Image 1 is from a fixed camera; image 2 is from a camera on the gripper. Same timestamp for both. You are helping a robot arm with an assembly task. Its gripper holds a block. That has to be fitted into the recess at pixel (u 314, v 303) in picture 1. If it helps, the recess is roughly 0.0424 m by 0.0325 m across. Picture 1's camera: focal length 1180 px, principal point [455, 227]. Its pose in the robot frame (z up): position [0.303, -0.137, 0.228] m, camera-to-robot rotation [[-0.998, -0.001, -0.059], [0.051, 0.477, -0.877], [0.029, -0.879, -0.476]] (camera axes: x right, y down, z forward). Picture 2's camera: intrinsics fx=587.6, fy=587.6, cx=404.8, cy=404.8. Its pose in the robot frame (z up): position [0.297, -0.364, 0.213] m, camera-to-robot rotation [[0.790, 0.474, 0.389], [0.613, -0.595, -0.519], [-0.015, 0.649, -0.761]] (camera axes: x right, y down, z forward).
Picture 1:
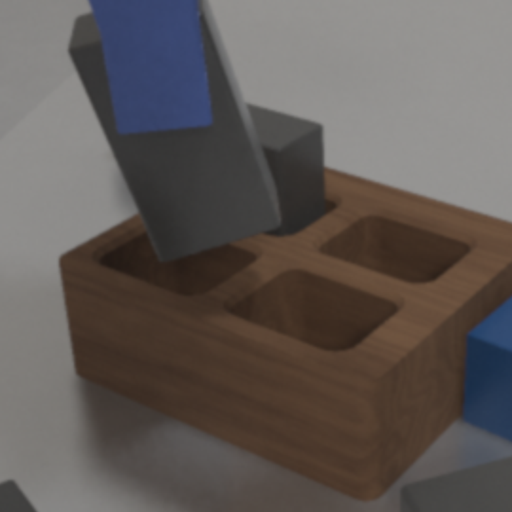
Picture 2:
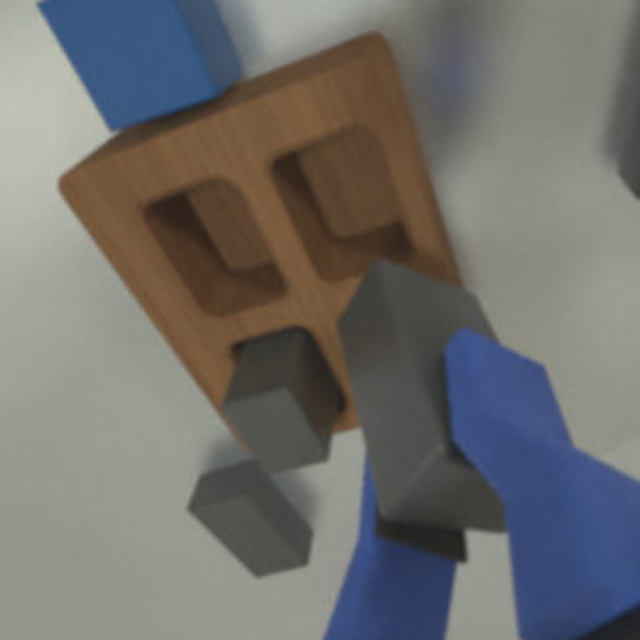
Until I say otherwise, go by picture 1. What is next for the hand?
Tilt the block's tail end 15 degrees to the right, pivoting on its tip. Roll it 42 degrees clockwise, as seen from its tail end. Shift the block 26 mm to the right and 4 mm nearer to the camera. Then slide it straight in.
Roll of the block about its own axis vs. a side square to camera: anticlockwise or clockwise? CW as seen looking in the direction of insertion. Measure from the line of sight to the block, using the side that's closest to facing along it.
Clockwise
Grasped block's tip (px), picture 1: [220, 224]
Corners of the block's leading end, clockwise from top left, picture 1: [163, 221], [274, 188], [279, 228], [162, 263]
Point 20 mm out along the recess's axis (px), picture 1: [312, 243]
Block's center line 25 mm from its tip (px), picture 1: [190, 149]
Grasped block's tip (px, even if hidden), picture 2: [407, 310]
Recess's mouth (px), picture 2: [342, 215]
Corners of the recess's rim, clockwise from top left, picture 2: [261, 164], [368, 125], [416, 262], [321, 290]
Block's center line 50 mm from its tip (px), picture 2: [456, 442]
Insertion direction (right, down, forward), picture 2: [0.01, -0.65, 0.76]
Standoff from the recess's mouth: 25 mm
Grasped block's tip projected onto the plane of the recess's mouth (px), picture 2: [408, 268]
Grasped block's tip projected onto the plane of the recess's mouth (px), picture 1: [225, 300]
